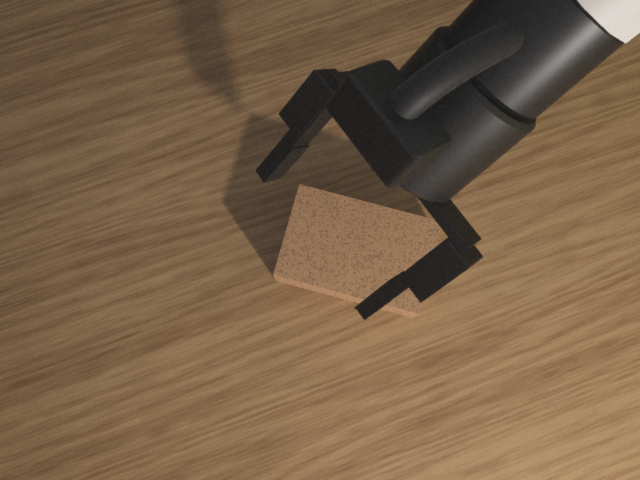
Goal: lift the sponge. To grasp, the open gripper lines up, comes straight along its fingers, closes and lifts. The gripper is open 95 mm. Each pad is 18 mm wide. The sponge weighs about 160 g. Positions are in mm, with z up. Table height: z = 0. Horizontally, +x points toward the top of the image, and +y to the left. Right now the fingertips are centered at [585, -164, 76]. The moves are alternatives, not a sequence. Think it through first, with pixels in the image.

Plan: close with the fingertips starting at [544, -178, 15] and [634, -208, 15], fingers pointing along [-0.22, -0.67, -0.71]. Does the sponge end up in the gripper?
Open fingertips: [336, 315] and [376, 192]
Their height above the table: 15 mm
Way in: clear.
The fingers overlap it by 30 mm from their tips.
Width at the pads: 69 mm
Once gripped, the pads press on it head-on.
Weight: about 160 g
Center of mass: [356, 251]
The pads can hold that.
Answer: Yes.

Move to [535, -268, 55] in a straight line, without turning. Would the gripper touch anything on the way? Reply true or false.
Path of the gripper's tip: [316, 240] to [479, 323]
Height above the table: 76 mm to 55 mm
Nothing is in the way.
Answer: false
